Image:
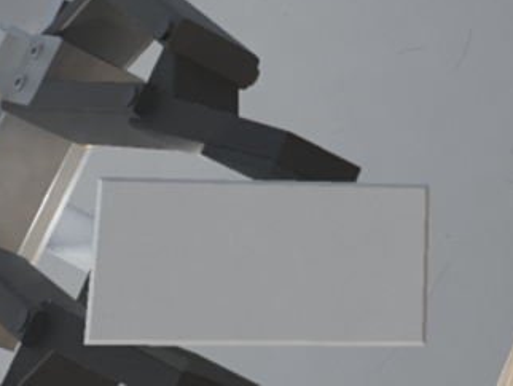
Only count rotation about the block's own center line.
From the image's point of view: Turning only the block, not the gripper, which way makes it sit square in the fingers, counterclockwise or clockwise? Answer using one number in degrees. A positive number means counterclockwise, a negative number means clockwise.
-21.1
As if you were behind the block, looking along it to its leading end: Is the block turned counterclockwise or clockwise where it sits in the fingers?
clockwise
